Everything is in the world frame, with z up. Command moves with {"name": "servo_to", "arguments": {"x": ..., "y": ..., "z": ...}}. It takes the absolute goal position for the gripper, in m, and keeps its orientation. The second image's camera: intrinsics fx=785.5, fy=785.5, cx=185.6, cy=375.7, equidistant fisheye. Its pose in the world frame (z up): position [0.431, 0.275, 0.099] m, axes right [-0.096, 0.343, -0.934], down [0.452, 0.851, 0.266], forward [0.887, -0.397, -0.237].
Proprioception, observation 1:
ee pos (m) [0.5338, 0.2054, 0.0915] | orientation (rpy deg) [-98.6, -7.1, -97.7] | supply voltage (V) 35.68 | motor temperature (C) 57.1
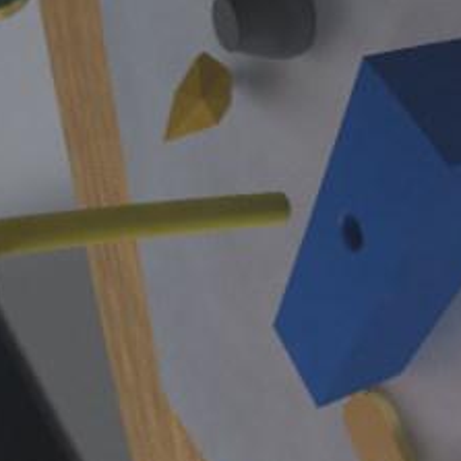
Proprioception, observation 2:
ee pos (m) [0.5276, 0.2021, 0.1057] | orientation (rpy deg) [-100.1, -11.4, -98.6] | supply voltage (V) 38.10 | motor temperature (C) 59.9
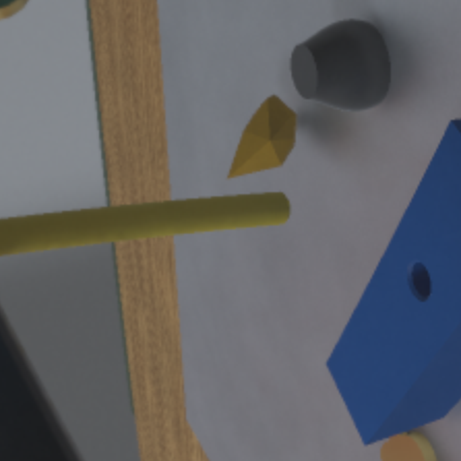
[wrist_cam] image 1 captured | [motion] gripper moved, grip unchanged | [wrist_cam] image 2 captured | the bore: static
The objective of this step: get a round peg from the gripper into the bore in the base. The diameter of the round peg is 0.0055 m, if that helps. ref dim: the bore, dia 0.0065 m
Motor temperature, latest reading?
59.9 C
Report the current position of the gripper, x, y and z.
[0.5276, 0.2021, 0.1057]
